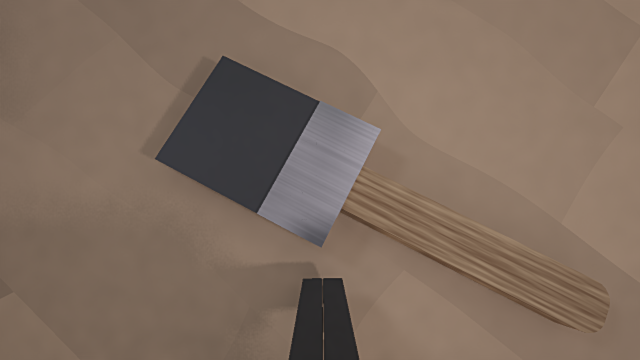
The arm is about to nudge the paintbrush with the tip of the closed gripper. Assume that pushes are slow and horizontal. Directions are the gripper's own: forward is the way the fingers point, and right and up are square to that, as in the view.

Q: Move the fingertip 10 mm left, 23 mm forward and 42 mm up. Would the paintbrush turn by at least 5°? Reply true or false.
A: true
